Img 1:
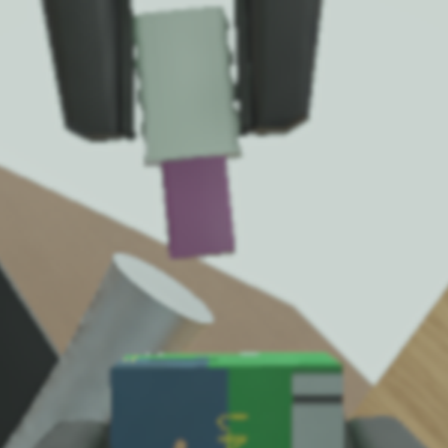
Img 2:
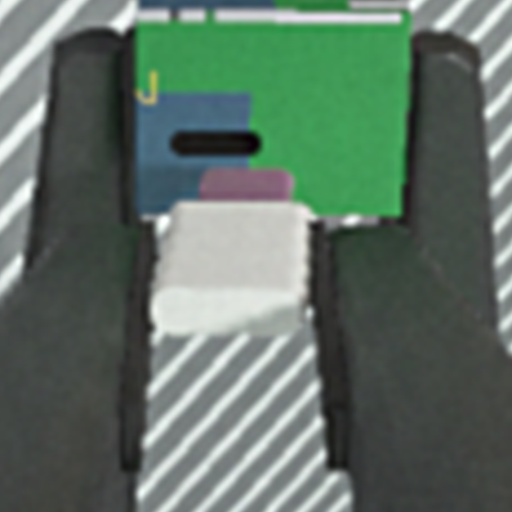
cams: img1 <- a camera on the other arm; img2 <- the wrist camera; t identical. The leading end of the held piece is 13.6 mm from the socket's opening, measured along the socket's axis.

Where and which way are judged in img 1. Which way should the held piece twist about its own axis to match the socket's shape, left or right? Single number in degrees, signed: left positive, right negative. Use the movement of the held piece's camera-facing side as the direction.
+1
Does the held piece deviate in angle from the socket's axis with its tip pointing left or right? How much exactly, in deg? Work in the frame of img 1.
right, 5°
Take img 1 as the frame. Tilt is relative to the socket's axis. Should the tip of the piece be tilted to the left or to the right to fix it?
The tip should be tilted to the left.
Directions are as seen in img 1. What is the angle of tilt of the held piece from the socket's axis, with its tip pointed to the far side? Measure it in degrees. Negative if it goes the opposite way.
-8
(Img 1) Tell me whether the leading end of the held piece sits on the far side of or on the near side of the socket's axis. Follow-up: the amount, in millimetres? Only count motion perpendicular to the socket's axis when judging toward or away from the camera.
far side, 2.6 mm
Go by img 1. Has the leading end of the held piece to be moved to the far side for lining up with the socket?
no
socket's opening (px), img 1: (181, 360)
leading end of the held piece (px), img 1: (202, 256)
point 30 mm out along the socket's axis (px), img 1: (177, 131)
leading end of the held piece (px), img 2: (248, 179)
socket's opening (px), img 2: (216, 143)
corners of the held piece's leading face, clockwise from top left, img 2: (206, 167), (290, 169), (290, 190), (206, 188)
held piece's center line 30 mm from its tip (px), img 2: (229, 292)
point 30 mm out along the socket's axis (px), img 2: (220, 284)
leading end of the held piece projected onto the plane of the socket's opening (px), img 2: (244, 121)
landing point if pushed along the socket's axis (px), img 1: (204, 359)
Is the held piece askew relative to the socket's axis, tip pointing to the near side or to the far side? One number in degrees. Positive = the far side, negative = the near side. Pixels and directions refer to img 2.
+8
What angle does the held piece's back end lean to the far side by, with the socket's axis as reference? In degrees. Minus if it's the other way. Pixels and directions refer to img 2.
-8
